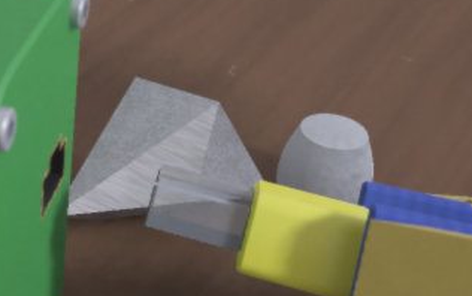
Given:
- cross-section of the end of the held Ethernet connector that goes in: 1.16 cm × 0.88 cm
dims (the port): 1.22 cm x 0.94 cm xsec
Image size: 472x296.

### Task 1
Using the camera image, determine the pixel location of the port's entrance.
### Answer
[53, 177]
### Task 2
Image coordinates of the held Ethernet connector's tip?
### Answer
[152, 198]
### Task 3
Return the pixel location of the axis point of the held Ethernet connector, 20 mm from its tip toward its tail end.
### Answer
[278, 232]
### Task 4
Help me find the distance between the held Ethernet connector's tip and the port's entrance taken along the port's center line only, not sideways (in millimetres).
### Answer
16
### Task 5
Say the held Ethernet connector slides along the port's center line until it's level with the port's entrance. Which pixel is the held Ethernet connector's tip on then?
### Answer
[57, 177]
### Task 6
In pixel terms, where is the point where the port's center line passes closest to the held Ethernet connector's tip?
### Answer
[150, 199]
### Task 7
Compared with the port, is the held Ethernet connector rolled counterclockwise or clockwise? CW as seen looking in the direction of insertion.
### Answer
Clockwise
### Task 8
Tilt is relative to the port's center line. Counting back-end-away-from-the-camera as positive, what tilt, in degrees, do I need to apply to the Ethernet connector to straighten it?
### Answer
-3 degrees
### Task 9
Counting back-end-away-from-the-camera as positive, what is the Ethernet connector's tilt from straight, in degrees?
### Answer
3 degrees
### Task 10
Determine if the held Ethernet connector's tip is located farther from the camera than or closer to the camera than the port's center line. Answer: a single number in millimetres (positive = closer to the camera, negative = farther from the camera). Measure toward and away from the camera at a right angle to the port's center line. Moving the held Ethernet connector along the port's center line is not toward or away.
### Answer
-3
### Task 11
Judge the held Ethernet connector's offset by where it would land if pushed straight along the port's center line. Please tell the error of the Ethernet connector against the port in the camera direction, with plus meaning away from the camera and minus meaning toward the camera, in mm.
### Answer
+3 mm
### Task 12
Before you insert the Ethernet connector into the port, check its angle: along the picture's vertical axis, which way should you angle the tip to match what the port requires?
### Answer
Down
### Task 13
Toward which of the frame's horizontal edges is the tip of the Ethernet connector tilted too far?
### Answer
Toward the top edge
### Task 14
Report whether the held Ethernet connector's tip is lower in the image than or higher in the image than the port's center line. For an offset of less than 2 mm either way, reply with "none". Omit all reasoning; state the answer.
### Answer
none
